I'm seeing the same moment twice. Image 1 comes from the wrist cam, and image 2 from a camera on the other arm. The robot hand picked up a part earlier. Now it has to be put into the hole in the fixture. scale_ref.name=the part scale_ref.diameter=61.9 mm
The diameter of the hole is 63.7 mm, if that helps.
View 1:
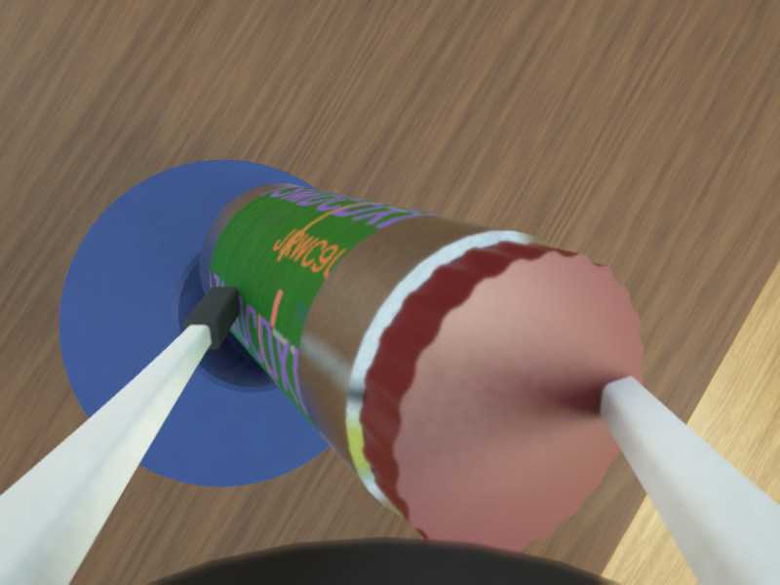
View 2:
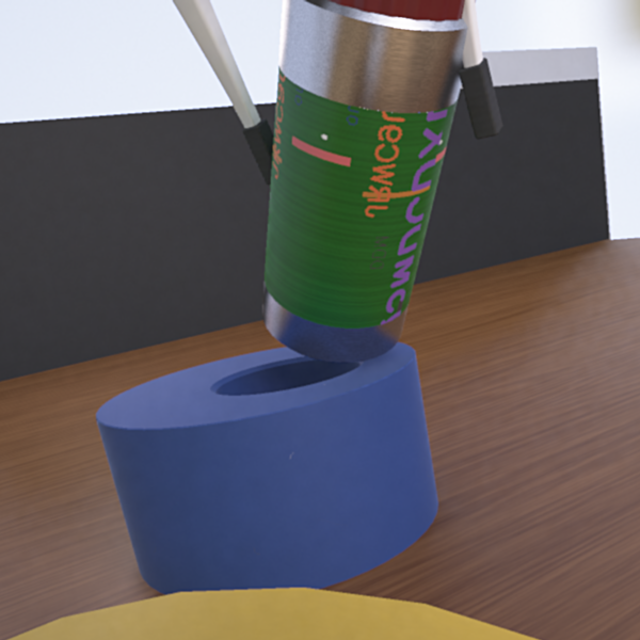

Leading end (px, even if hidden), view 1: (279, 263)
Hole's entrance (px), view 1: (251, 312)
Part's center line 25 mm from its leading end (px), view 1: (302, 276)
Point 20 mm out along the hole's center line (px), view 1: (239, 313)
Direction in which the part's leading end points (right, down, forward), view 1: [-0.48, -0.23, 0.84]
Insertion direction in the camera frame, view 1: [0.00, 0.02, 1.00]
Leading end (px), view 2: (332, 321)
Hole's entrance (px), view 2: (287, 372)
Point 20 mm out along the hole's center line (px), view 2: (278, 327)
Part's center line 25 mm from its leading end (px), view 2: (340, 272)
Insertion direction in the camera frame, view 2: [0.16, 0.95, 0.26]
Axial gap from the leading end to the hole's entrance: 17.7 mm
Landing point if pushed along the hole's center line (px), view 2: (339, 359)
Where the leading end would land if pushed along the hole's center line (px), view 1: (287, 266)
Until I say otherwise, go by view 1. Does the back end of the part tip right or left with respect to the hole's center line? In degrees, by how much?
29° right
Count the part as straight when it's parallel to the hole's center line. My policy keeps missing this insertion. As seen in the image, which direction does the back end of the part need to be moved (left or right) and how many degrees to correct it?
Left, 29 degrees
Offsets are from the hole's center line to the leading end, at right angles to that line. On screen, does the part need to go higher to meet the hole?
No
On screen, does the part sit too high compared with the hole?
Yes
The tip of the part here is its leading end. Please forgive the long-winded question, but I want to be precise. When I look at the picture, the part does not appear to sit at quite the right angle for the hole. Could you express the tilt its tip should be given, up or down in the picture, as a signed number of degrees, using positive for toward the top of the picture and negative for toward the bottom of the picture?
-15°
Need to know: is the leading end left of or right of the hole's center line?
Right
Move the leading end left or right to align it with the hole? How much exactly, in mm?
15.0 mm left
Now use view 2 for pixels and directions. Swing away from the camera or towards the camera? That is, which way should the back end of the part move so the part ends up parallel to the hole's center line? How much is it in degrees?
30° away
